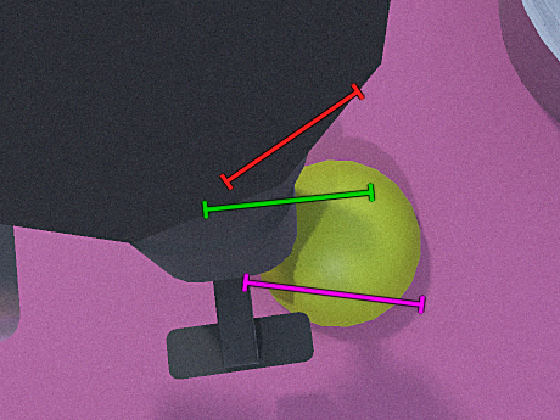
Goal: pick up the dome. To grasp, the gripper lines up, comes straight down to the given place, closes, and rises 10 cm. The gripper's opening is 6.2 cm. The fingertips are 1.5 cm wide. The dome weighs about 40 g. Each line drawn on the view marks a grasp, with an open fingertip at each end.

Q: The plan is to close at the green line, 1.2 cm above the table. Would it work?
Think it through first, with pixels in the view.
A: Open fingertips: (205, 209) and (371, 192)
Way in: a finger hits the dome at (379, 203).
Answer: No.
